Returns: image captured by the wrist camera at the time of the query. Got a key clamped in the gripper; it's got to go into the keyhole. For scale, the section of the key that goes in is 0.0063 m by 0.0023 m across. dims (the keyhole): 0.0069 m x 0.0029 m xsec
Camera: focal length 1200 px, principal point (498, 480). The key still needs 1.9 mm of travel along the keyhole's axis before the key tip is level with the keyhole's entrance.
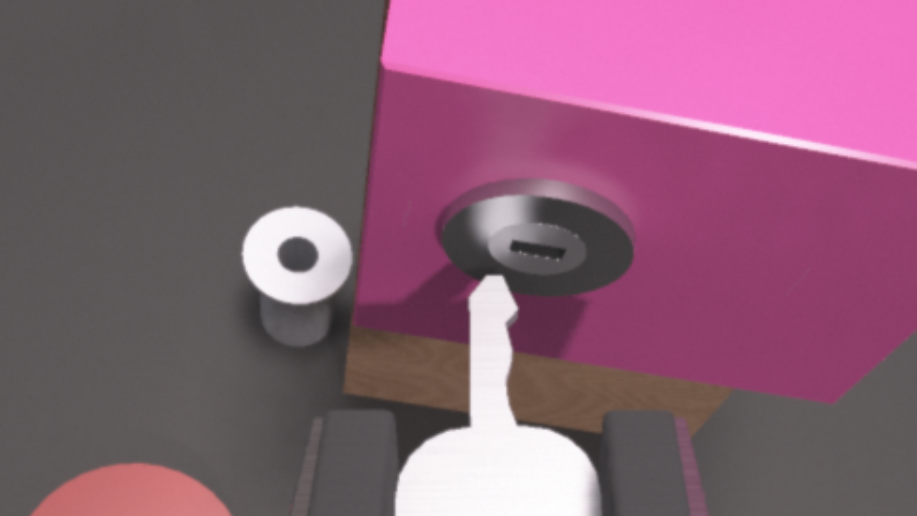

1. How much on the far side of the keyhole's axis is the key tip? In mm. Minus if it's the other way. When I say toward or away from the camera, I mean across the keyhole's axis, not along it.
5.5

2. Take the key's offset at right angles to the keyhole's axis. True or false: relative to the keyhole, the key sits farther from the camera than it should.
True

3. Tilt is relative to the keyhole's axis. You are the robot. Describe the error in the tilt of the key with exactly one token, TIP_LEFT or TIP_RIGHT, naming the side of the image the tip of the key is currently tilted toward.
TIP_LEFT

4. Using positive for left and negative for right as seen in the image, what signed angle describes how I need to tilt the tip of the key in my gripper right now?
-7°

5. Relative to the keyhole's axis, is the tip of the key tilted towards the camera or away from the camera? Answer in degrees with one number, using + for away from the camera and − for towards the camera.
2

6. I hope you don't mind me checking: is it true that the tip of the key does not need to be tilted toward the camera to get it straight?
No

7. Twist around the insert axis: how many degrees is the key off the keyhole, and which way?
9°, counterclockwise

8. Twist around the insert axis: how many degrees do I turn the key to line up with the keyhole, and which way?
9°, clockwise

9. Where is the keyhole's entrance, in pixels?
(537, 249)

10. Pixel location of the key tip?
(494, 280)

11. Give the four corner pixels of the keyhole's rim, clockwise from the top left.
(512, 239), (566, 248), (561, 259), (508, 250)

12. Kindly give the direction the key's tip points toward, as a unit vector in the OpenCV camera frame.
[-0.02, -0.93, 0.36]

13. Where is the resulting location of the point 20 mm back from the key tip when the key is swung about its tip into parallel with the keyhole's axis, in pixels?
(478, 423)
